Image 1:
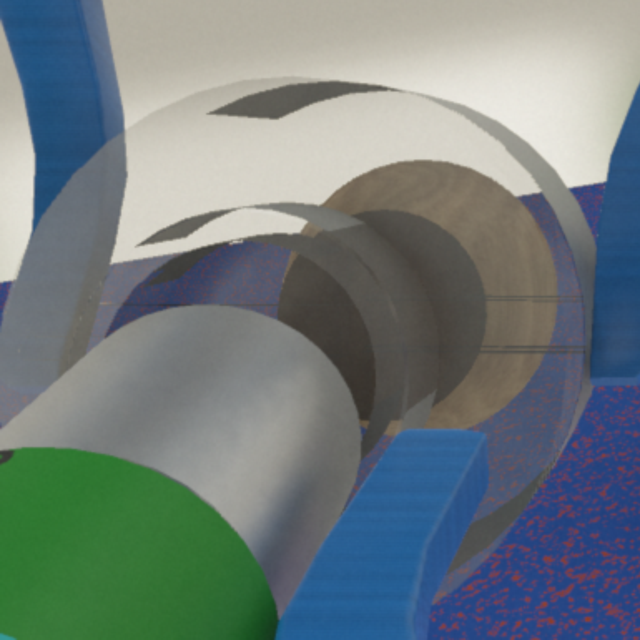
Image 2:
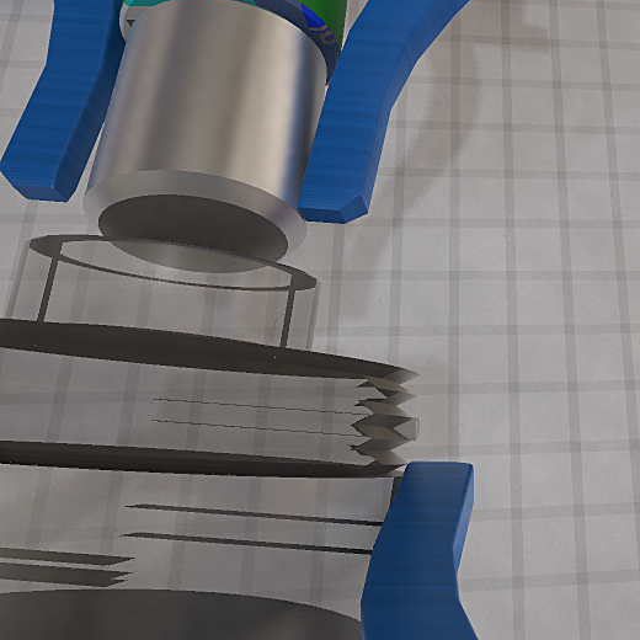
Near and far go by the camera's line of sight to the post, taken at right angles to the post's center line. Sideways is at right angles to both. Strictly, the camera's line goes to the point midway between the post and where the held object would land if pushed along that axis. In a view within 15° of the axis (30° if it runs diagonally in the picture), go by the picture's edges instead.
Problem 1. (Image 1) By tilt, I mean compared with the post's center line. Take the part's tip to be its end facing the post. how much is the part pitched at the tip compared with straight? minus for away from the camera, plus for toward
+7°

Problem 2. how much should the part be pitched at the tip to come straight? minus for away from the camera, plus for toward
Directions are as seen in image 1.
-7°

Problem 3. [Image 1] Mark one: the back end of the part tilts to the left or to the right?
right

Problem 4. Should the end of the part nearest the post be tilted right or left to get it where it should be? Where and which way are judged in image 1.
right

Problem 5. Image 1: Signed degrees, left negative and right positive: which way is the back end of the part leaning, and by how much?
+13°

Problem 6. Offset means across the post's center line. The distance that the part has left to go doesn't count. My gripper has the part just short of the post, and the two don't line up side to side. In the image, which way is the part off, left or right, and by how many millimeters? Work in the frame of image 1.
Left, 1.6 mm

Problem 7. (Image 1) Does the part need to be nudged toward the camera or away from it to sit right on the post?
Away from it

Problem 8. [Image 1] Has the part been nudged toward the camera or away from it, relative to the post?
Toward it
